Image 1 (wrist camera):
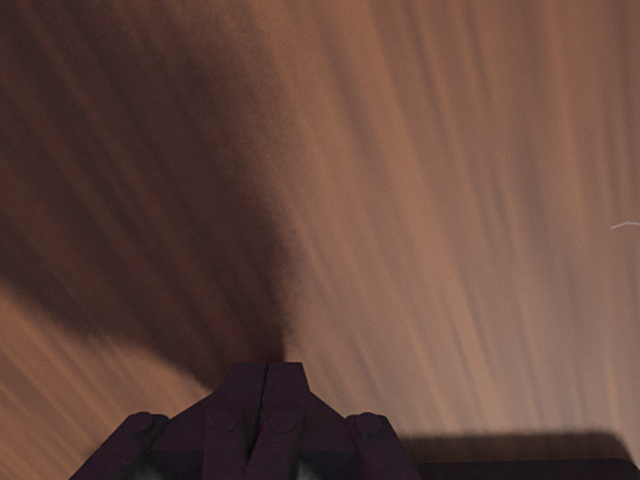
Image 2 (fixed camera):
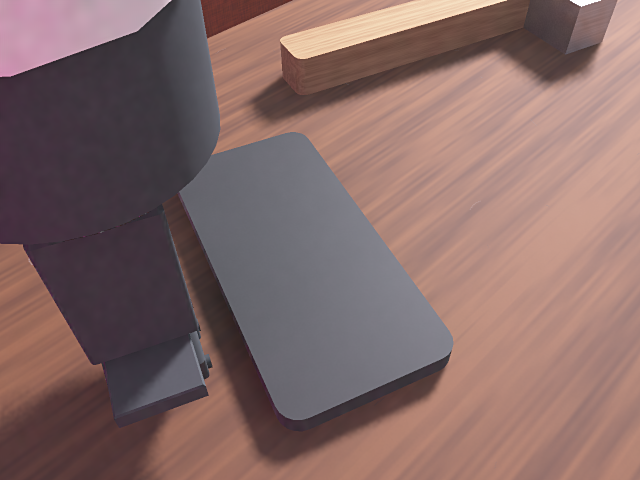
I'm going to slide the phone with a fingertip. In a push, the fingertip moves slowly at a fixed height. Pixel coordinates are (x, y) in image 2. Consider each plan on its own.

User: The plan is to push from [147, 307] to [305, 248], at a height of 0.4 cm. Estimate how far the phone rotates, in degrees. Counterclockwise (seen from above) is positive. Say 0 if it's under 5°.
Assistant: 0

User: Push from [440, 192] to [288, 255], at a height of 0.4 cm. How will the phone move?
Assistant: It slides along with almost no turn.

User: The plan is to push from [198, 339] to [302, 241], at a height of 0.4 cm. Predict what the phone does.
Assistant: It slides along with almost no turn.

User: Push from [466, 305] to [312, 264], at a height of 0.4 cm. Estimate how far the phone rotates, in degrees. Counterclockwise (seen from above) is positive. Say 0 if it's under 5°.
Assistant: -13

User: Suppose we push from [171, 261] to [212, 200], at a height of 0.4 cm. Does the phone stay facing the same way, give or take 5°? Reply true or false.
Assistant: false

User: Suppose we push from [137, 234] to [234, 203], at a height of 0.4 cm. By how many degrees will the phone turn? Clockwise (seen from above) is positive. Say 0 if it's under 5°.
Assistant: 20

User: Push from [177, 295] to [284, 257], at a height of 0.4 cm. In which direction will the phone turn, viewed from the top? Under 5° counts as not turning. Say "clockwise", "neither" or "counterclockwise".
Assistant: neither

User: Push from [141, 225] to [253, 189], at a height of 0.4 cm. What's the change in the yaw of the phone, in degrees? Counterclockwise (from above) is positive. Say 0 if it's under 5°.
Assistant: -27

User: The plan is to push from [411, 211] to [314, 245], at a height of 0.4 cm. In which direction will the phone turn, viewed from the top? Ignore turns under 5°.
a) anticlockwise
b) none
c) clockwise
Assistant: b
